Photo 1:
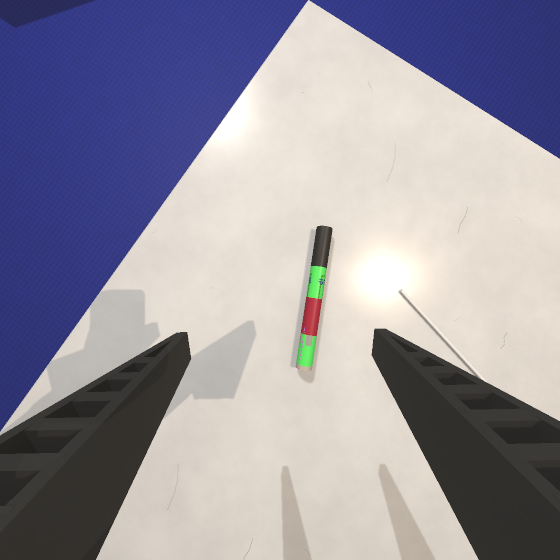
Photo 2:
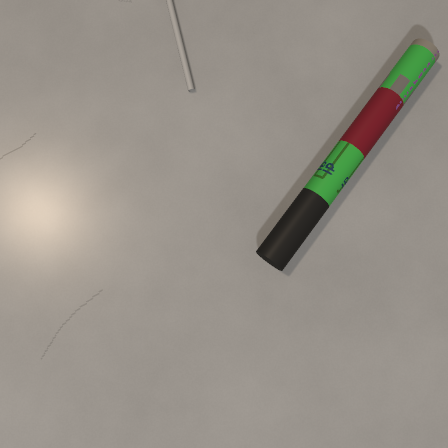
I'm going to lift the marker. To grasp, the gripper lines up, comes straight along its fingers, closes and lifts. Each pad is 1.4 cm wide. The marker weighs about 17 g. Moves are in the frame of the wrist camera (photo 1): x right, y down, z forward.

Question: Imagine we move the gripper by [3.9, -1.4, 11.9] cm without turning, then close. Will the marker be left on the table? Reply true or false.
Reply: true
